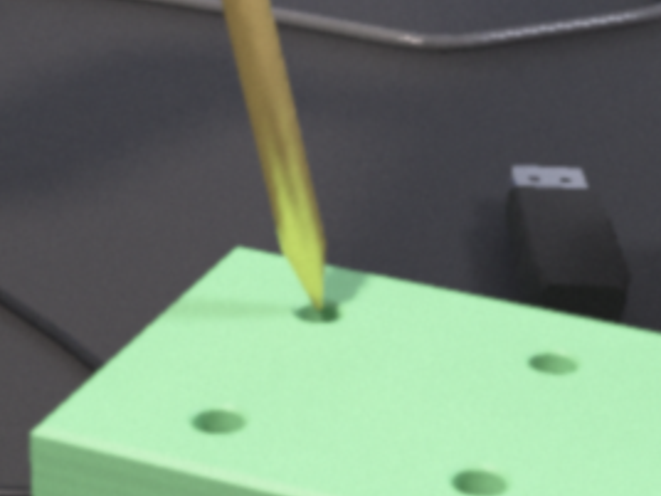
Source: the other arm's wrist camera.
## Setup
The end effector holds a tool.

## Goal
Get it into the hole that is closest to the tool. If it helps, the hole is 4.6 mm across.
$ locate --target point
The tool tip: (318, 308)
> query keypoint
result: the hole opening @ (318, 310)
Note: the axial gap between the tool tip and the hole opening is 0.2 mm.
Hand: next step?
Swing the tool's upper end 15.5° to the right and 8.7° toward the viewer, pivoting on its tip. Then slide it straight in.
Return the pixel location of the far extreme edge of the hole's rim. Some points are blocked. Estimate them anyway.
(319, 300)
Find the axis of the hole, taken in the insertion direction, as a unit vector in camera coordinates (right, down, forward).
[-0.06, 0.87, 0.48]
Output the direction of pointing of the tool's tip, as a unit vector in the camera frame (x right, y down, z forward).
[0.21, 0.92, 0.34]
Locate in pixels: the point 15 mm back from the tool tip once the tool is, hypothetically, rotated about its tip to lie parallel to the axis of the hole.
(325, 161)
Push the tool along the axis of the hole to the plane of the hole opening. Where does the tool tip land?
(318, 310)
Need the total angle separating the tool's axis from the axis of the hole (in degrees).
17.7
